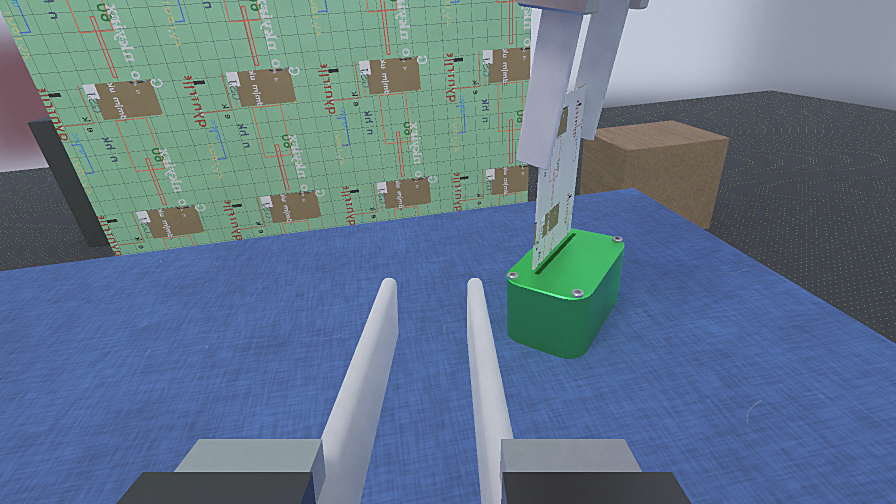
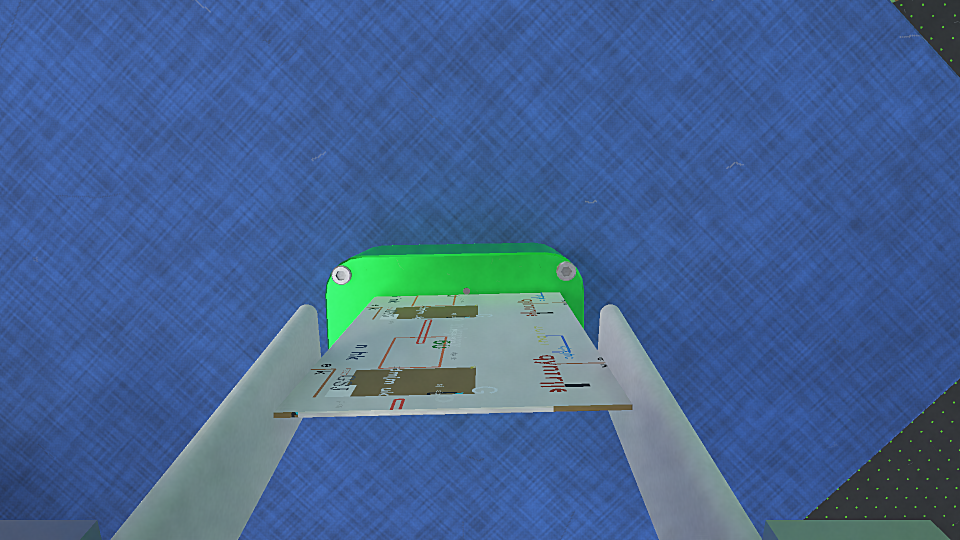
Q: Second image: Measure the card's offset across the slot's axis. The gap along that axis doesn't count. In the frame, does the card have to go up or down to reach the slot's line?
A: It has to go down in the frame.
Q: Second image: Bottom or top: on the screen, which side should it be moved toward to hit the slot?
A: bottom
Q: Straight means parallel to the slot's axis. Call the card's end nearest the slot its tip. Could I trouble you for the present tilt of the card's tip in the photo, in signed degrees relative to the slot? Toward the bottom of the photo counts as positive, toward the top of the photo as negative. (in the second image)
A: -2°
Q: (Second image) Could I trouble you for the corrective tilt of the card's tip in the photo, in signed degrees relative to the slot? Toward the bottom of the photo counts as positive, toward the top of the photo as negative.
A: +2°
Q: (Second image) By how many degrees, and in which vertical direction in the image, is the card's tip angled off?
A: 2° up
